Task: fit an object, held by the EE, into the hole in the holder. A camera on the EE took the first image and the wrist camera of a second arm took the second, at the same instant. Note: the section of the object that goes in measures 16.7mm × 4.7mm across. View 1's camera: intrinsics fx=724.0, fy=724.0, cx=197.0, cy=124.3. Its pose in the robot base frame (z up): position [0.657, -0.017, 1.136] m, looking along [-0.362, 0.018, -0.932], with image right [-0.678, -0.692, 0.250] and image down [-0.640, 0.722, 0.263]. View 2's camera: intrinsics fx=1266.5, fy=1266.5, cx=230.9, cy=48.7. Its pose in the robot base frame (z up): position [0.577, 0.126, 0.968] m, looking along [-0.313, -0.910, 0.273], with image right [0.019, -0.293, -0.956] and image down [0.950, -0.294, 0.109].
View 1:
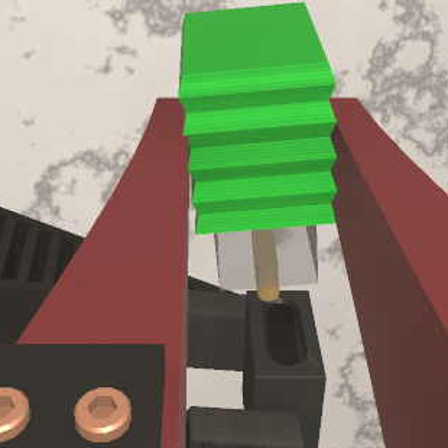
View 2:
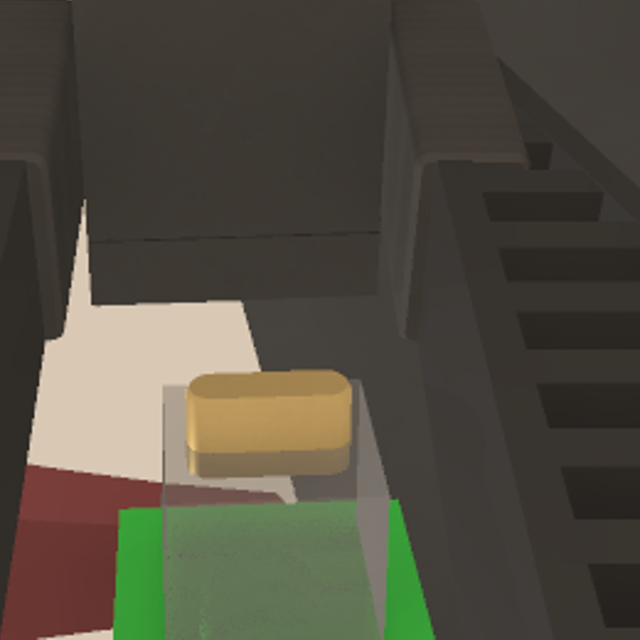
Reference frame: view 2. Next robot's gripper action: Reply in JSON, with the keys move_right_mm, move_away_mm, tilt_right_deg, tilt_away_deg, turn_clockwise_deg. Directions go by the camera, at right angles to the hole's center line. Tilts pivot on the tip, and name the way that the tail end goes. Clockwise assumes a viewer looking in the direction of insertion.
{"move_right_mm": -3.7, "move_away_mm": 3.9, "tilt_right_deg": 0, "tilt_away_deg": 6, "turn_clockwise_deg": 0}
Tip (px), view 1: x=266, y=276
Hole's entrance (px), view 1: x=283, y=330
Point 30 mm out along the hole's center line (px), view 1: x=292, y=217
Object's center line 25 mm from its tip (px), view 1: x=259, y=179
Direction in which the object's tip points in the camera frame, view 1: [0.10, 0.88, 0.47]
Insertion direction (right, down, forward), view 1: [0.00, 0.88, 0.47]
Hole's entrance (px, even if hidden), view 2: x=231, y=259
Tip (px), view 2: x=268, y=384
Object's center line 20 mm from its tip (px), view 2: x=268, y=548
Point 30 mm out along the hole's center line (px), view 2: x=233, y=491
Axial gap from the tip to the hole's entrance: 12.2 mm
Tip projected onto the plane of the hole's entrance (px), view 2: x=269, y=282
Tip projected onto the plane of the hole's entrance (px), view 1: x=263, y=318
